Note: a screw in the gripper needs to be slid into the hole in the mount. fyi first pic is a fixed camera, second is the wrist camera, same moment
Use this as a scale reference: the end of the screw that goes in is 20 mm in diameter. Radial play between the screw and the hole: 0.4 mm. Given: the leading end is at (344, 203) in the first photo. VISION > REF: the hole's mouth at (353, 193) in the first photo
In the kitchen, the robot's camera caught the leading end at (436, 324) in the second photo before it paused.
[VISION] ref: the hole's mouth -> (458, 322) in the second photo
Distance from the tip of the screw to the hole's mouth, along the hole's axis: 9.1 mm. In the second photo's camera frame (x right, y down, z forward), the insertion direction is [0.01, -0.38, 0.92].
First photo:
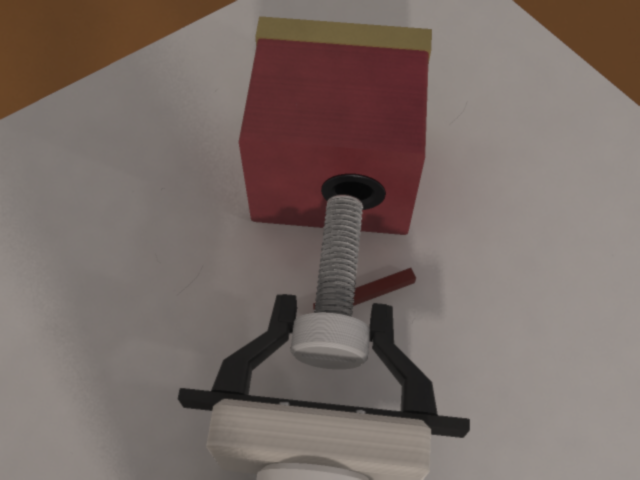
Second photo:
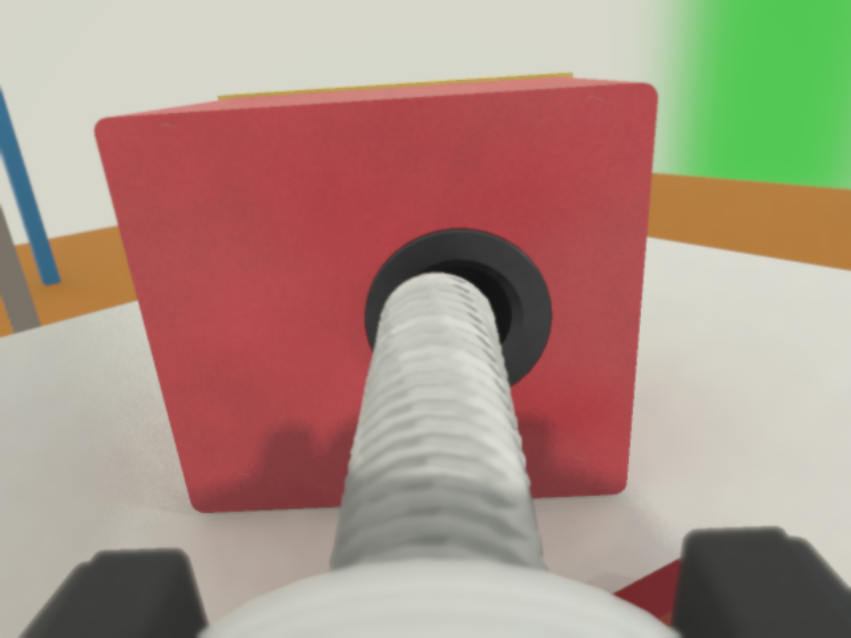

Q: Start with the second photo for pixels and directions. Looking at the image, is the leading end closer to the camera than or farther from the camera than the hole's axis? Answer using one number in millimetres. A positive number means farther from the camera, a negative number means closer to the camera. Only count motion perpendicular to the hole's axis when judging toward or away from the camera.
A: -3.8

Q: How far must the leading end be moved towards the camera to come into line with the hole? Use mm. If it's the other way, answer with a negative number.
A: -3.8

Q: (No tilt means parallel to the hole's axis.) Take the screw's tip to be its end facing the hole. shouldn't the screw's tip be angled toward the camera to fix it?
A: no

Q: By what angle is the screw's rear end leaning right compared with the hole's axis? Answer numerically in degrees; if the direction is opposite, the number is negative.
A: -1

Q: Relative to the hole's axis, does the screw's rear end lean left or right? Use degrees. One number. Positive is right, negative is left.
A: -1
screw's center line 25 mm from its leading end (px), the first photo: (340, 244)
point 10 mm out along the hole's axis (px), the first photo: (351, 209)
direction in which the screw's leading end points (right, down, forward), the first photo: [0.11, -0.88, 0.45]
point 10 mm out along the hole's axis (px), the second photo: (460, 344)
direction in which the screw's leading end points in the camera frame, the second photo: [0.01, -0.41, 0.91]
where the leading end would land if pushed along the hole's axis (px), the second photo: (436, 305)
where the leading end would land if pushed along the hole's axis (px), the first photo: (346, 189)

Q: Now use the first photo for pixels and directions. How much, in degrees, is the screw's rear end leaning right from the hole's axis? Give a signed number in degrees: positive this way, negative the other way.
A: -1
